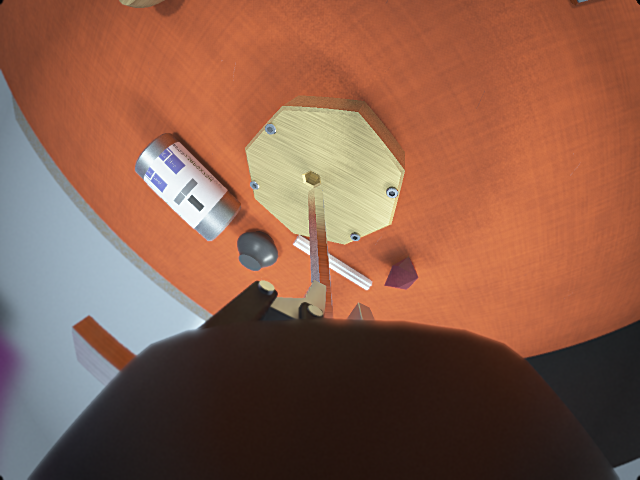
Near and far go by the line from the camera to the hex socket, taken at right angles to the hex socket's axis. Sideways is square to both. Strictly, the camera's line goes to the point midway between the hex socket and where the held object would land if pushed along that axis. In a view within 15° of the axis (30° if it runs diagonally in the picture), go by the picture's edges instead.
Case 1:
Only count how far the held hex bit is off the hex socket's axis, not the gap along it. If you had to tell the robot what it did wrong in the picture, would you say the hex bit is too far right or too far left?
I'd say it's too far right.
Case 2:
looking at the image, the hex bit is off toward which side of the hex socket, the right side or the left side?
the right side
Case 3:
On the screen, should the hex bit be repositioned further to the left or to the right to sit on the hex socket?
It should be repositioned further to the left.
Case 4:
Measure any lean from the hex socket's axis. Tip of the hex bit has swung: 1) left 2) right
1
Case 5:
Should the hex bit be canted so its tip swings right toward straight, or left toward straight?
Right
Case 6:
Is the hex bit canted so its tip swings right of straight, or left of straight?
Left
